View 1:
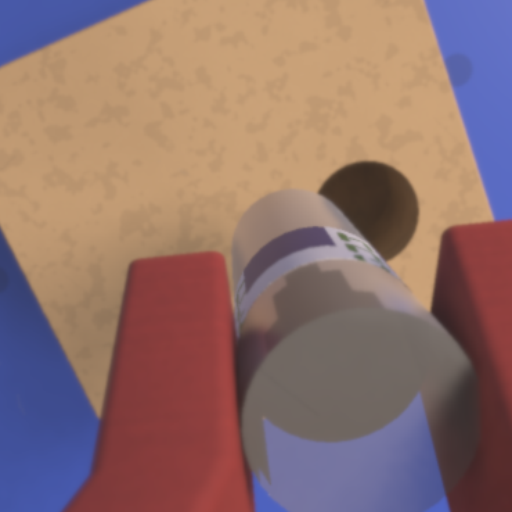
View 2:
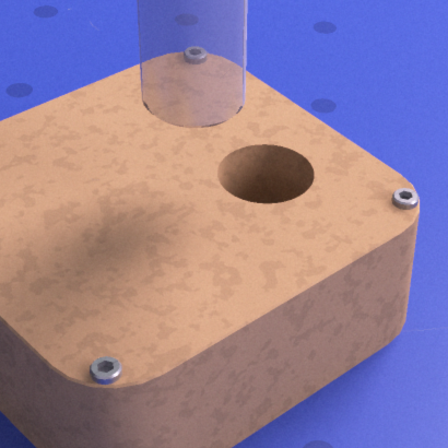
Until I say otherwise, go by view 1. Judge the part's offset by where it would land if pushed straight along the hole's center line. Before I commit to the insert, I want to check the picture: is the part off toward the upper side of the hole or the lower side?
It's off toward the lower side in the picture.

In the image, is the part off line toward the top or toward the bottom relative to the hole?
Toward the bottom

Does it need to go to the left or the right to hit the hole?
right

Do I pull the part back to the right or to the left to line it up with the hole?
right

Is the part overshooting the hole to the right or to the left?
left
